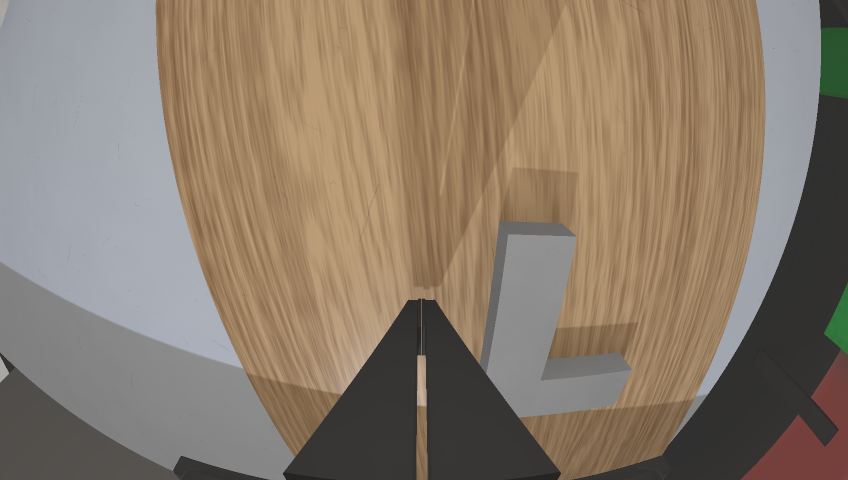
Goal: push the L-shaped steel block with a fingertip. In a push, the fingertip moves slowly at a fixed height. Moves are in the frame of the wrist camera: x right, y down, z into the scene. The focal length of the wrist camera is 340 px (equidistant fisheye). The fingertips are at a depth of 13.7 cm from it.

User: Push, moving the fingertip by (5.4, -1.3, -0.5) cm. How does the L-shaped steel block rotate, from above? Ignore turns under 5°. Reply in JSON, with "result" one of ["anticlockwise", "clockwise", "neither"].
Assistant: {"result": "clockwise"}

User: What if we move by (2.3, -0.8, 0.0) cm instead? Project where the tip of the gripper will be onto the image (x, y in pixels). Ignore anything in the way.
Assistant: (477, 294)
